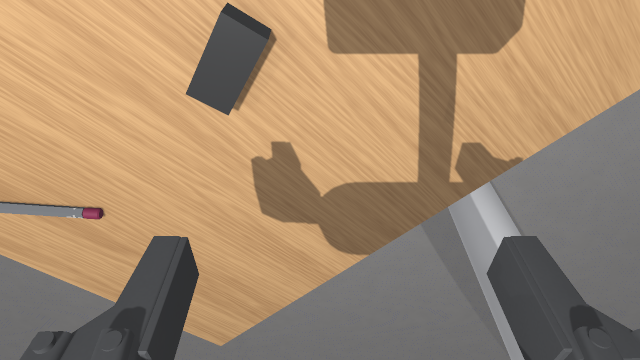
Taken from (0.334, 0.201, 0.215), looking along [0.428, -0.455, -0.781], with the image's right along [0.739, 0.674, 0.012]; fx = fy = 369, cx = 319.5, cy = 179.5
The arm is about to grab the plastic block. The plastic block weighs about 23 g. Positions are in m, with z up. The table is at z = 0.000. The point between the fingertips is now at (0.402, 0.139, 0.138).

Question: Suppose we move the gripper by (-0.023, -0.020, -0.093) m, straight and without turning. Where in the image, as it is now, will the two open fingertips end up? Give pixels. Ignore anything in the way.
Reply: (180, 112) and (365, 113)

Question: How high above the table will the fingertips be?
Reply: 0.045 m

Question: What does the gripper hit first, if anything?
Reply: Nothing

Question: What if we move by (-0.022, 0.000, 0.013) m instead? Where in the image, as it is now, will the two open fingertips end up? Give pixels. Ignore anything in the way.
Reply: (108, 258) and (468, 258)

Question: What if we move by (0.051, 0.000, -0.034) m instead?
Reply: (314, 244) and (525, 244)
